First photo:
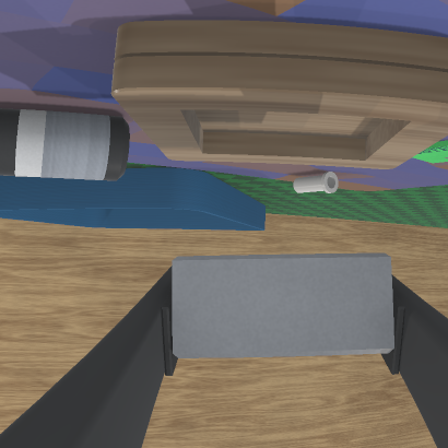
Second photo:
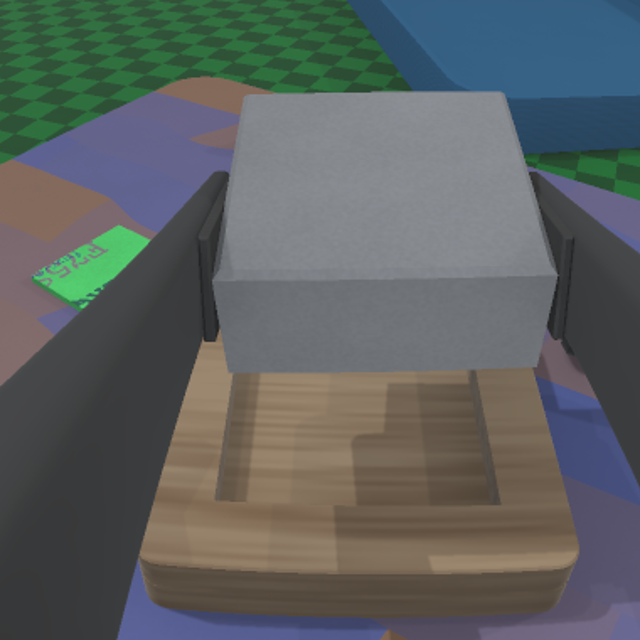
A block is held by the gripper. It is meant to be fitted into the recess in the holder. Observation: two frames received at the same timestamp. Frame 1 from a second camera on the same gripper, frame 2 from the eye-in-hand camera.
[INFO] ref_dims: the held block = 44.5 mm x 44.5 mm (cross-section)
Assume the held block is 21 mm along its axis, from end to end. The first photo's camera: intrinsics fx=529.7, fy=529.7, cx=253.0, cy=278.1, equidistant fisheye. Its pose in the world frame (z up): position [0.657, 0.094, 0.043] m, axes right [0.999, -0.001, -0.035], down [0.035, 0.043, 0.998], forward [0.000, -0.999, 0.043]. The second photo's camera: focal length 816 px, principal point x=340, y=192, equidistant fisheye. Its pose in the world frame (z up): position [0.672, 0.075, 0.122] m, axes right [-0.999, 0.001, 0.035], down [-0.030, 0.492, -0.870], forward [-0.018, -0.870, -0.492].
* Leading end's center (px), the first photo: x=277, y=268
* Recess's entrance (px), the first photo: x=289, y=138
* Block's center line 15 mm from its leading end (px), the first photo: x=279, y=330
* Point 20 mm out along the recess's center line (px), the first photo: x=287, y=218
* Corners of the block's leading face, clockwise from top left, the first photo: x=177, y=256, x=384, y=252, x=348, y=276, x=198, y=279
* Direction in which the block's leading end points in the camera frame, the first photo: [-0.02, -0.99, 0.11]
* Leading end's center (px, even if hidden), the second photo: x=378, y=269
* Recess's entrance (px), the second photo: x=356, y=406
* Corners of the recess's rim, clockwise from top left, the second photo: x=240, y=322, x=467, y=328, x=501, y=504, x=214, y=500
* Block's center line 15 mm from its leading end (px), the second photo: x=379, y=197
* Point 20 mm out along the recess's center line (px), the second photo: x=362, y=323
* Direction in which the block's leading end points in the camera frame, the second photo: [0.02, 0.78, 0.62]
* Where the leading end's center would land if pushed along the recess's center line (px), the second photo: x=367, y=410
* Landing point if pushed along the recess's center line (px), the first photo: x=281, y=137
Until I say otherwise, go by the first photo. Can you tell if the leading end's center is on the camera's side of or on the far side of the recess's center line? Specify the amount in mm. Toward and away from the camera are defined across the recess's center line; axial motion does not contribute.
1.1 mm to the camera's side
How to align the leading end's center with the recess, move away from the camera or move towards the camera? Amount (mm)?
1.1 mm away
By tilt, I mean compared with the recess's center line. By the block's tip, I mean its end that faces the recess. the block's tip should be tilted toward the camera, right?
yes
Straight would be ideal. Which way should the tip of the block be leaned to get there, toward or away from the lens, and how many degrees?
Toward the lens, 8.7°
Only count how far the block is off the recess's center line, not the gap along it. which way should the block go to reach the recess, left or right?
right
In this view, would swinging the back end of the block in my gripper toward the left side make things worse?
No
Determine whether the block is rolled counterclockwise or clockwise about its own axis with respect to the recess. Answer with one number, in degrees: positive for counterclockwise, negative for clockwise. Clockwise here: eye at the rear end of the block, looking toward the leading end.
0.0
